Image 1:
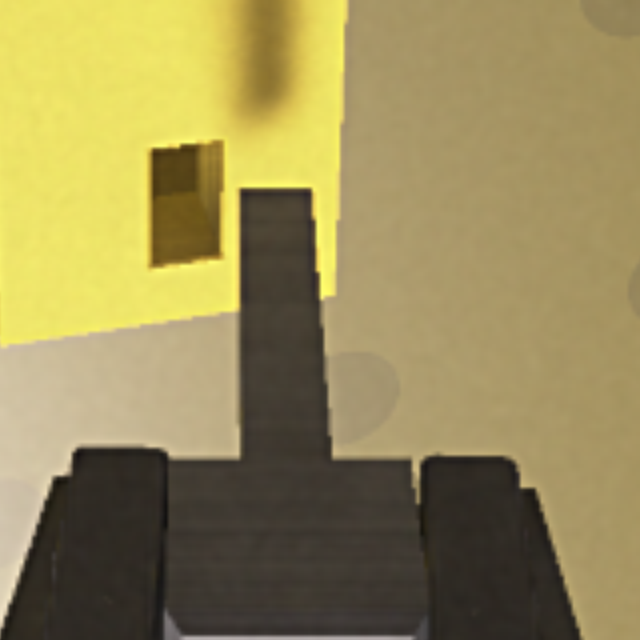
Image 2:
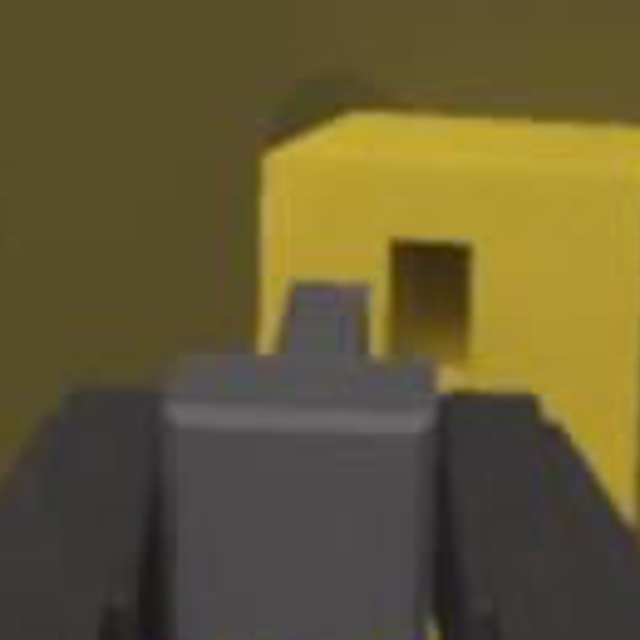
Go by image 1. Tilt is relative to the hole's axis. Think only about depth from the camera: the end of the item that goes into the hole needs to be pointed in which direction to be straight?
Toward the camera
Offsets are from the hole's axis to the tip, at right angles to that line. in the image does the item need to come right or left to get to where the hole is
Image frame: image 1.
left
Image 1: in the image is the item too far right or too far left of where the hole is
too far right
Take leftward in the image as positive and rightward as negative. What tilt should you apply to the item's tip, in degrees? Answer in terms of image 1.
13°
